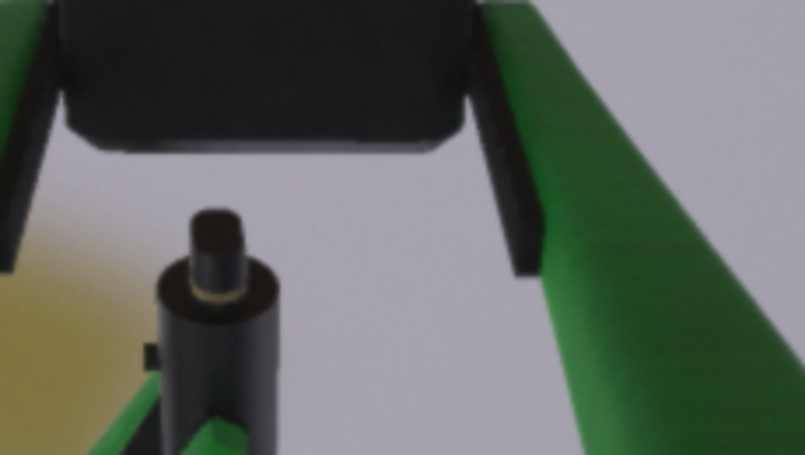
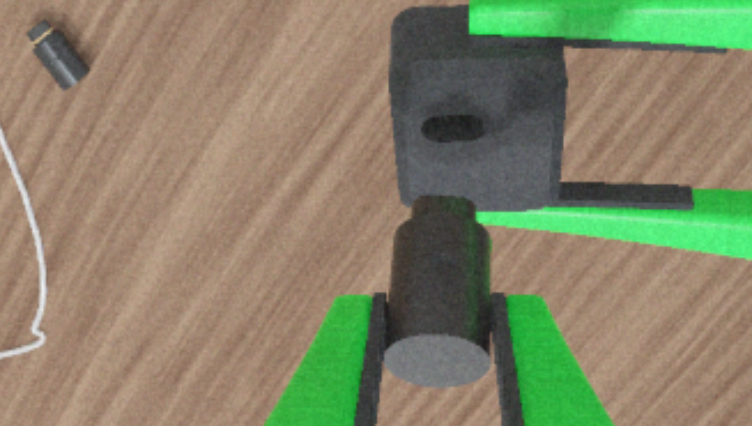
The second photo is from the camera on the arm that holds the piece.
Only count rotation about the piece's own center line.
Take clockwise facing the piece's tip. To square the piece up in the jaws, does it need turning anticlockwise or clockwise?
clockwise
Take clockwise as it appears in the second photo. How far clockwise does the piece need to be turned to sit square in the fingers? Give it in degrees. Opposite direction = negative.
-4
